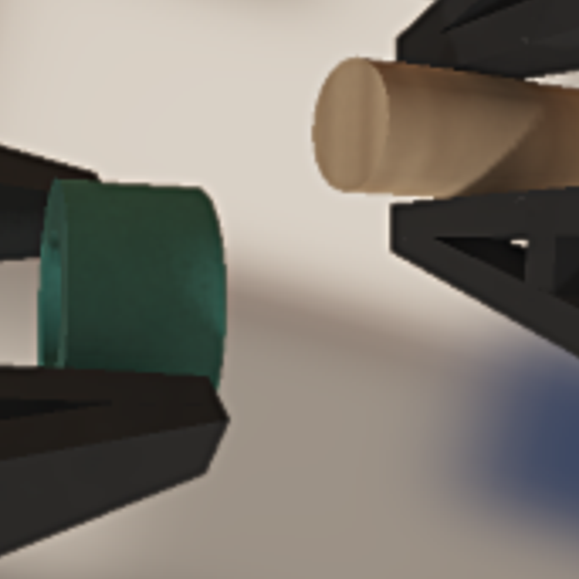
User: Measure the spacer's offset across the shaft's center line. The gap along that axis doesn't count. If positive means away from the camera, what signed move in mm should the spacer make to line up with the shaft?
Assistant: -9 mm
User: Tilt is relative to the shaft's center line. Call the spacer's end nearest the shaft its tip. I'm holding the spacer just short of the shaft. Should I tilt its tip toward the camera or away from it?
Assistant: Away from the camera.
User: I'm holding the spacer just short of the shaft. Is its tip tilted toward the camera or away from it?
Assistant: Toward the camera.
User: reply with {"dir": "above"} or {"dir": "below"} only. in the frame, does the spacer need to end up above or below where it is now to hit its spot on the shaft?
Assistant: {"dir": "above"}
